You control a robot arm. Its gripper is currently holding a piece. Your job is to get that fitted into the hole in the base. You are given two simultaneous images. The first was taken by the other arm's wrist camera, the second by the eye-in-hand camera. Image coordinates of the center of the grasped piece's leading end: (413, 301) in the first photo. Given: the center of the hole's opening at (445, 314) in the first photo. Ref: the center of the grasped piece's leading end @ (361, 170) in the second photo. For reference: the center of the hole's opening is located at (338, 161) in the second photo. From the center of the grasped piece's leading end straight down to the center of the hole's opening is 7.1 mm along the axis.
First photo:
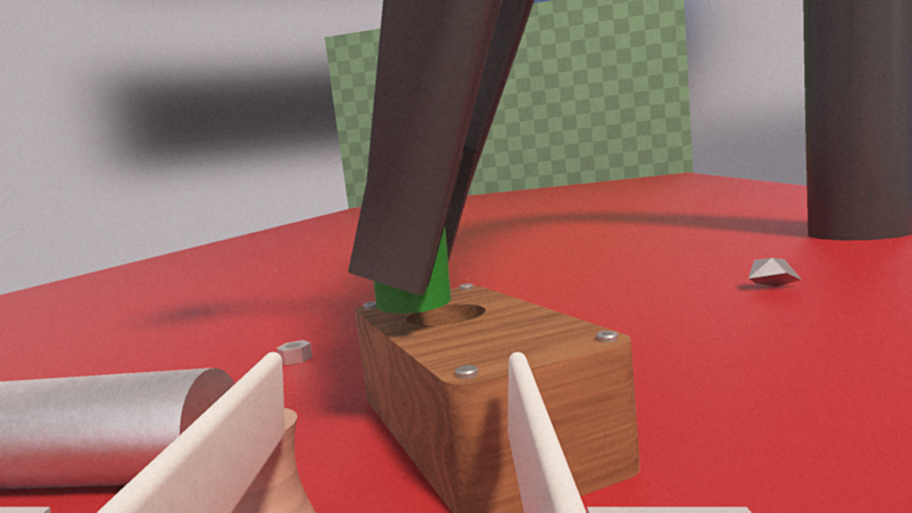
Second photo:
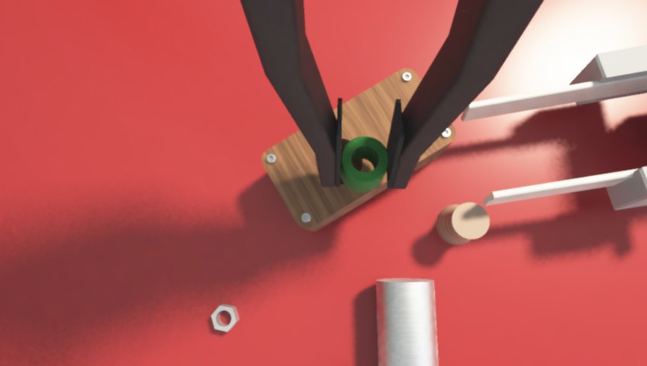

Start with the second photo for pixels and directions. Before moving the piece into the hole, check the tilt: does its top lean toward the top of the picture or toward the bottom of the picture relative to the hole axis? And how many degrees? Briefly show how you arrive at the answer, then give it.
Bottom at (361, 170)
20 mm back along its center line: (364, 159)
If it were straight, that would be at (362, 161)
The difference has a component of 1.8 px toward the top of the picture
At about 2.2 px/mm, that's 1.8 / 2.2 = 0.8 mm
Its top leans asin(0.8 / 20) = 2° that way, so its bottom points toward the bottom of the picture
Answer: 2 degrees up
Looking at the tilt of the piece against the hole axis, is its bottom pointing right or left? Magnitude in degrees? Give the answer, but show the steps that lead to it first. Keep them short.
Bottom at (361, 170)
20 mm back along its center line: (364, 159)
If it were straight, that would be at (362, 161)
The difference has a component of 2.3 px right
At about 2.27 px/mm, that's 2.3 / 2.27 = 1.0 mm
Its top leans asin(1.0 / 20) = 3° that way, so its bottom points left
Answer: 3 degrees left
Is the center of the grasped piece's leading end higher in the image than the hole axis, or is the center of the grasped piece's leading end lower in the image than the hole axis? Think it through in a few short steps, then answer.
Bottom at (361, 170), hole at (338, 161)
Gap along the axis ≈ 7.1 mm
Pushed straight in, it lands at (361, 173)
Its miss has a component of 12.7 px toward the bottom of the picture
Scale that way ≈ 1.91 px/mm
Offset = 12.7 / 1.91 = 6.6 mm
Answer: lower
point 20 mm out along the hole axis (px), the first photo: (438, 249)
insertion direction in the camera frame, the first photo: [0.11, 0.98, 0.15]
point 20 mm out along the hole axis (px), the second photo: (337, 151)
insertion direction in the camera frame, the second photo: [0.08, 0.17, 0.98]
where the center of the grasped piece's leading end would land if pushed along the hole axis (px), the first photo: (416, 325)
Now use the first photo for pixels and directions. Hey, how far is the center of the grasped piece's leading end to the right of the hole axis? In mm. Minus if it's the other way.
-9.0
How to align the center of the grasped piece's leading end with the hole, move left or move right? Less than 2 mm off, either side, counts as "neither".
right
